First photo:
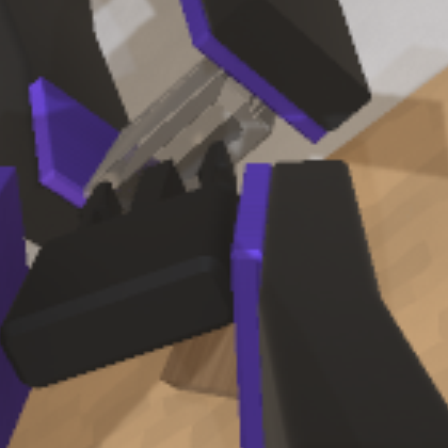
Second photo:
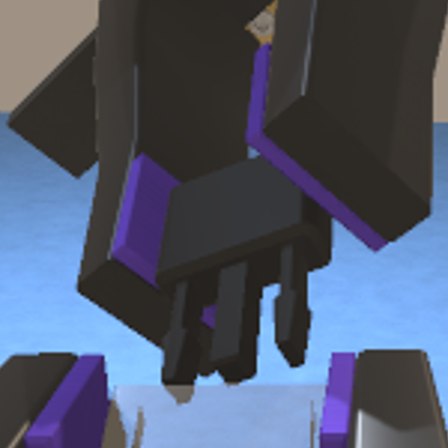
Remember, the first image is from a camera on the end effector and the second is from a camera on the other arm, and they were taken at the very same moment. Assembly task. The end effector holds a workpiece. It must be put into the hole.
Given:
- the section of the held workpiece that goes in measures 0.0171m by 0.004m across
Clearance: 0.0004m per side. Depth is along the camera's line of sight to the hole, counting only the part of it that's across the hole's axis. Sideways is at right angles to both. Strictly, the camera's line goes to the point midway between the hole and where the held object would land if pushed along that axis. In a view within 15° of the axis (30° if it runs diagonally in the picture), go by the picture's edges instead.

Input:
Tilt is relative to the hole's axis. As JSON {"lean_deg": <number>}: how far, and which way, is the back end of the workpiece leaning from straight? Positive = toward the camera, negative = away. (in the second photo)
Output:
{"lean_deg": -3}
